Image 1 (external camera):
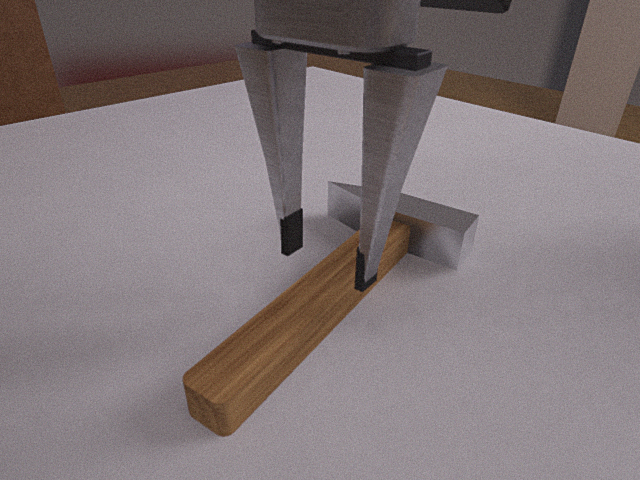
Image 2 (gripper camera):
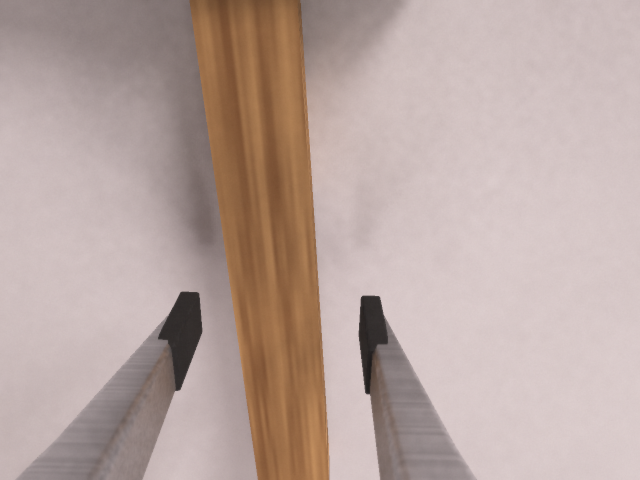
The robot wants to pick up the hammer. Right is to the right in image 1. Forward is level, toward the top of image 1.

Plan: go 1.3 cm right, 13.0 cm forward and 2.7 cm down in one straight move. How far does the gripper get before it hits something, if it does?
About 6.4 cm
